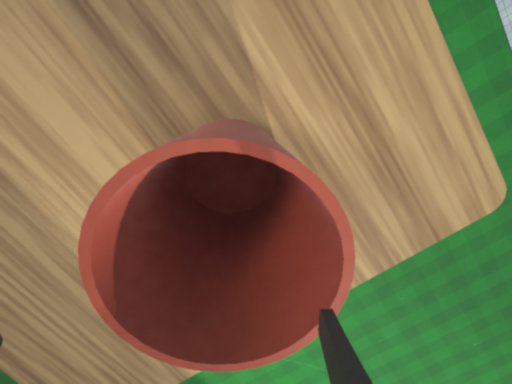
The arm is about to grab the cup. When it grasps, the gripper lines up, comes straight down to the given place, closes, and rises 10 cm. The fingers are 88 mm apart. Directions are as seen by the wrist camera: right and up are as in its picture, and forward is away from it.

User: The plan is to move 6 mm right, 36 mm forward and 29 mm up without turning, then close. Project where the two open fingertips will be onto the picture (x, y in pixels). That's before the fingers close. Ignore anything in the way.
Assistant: (86, 214) and (317, 208)

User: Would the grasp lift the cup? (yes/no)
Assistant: no
